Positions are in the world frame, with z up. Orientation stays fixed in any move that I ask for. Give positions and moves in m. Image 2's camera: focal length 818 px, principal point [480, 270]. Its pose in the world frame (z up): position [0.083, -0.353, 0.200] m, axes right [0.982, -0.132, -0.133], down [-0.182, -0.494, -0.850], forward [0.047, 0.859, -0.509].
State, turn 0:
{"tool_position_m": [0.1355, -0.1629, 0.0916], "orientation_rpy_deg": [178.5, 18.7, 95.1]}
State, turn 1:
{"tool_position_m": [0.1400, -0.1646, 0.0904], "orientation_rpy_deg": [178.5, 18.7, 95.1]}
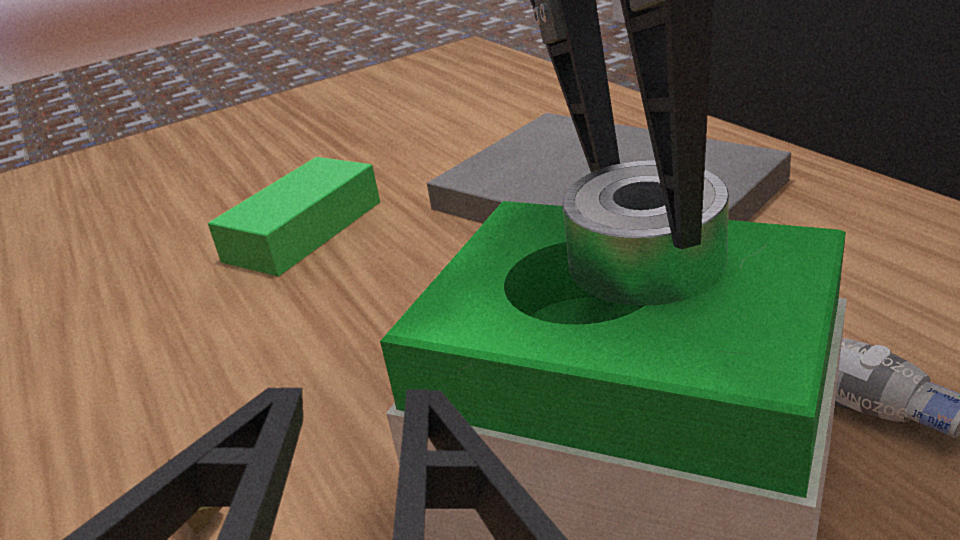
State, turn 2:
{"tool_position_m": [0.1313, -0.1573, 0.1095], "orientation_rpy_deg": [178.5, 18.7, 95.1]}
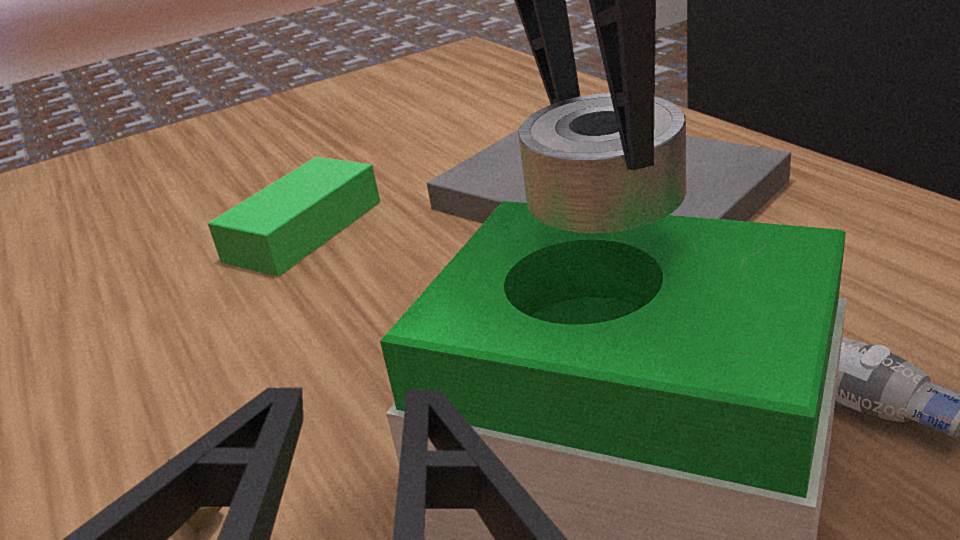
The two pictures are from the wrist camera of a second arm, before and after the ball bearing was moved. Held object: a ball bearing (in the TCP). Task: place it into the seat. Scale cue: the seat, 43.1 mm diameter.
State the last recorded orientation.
[178.5, 18.7, 95.1]
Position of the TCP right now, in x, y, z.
[0.1313, -0.1573, 0.1095]
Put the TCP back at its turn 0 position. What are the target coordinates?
[0.1355, -0.1629, 0.0916]
